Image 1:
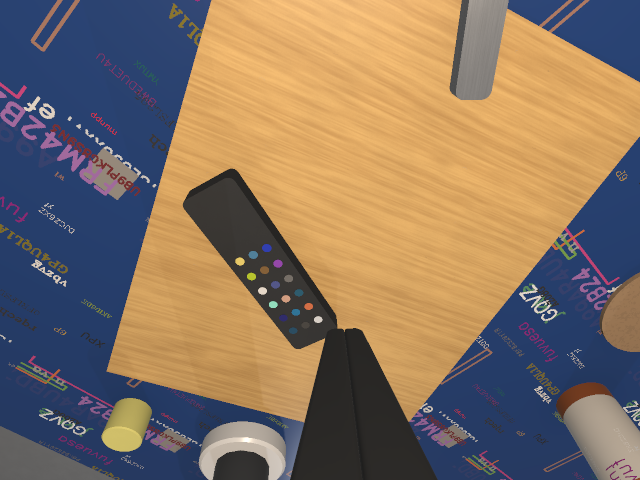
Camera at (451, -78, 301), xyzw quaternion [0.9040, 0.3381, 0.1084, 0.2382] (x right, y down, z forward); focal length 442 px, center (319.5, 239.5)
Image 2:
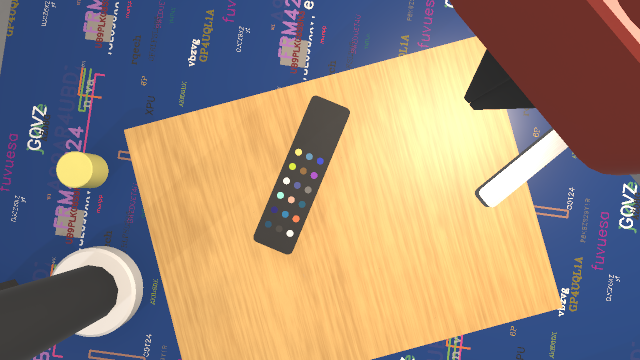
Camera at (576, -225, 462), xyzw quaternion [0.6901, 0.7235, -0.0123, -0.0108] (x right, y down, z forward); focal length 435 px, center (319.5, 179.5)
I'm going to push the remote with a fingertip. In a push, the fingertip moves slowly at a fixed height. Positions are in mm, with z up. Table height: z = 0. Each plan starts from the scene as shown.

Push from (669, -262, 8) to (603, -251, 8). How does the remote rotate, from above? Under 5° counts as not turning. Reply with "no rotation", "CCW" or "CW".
no rotation

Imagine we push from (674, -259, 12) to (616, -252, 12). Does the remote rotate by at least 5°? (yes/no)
no

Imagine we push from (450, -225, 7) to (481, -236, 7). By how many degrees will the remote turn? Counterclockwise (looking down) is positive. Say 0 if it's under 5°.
0

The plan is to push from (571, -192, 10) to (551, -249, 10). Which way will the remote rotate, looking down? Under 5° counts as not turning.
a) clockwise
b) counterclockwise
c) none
b

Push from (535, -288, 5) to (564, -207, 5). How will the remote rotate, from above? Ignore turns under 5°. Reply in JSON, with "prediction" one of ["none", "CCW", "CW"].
{"prediction": "CW"}

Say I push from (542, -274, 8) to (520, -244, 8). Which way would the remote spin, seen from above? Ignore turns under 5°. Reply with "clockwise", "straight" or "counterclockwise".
clockwise

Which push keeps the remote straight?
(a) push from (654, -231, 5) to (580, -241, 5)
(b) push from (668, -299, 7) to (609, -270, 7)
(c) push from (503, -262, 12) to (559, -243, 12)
(b)

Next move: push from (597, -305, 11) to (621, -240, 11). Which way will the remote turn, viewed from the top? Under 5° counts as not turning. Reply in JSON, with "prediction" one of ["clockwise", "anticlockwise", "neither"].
{"prediction": "anticlockwise"}

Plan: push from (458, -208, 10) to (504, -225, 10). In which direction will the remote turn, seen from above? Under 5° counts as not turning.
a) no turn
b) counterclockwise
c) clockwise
a

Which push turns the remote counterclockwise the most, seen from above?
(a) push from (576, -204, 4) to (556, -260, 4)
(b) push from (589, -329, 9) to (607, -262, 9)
(b)
